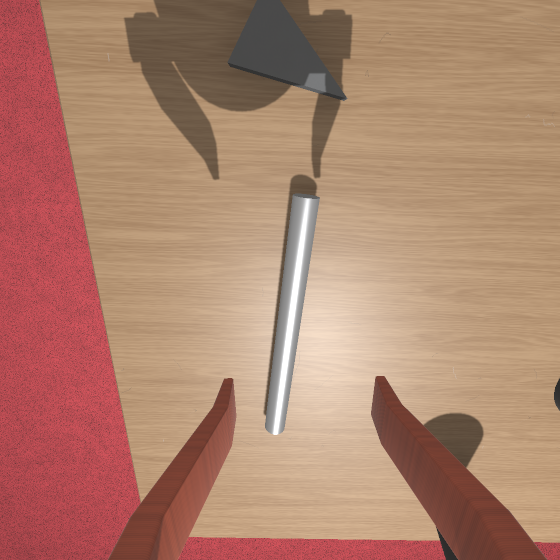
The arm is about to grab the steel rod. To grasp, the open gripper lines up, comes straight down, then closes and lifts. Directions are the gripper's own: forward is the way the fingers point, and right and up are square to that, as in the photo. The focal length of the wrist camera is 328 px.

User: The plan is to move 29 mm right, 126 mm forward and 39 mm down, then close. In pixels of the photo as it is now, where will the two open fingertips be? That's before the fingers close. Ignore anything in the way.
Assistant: [290, 326] and [363, 325]

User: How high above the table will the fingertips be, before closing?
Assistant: 4 mm

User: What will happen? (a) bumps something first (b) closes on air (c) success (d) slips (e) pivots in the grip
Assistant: a

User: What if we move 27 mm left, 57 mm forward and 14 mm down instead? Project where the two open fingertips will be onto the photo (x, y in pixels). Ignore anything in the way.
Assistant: [204, 349] and [303, 348]

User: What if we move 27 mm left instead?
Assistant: [174, 399] and [312, 397]
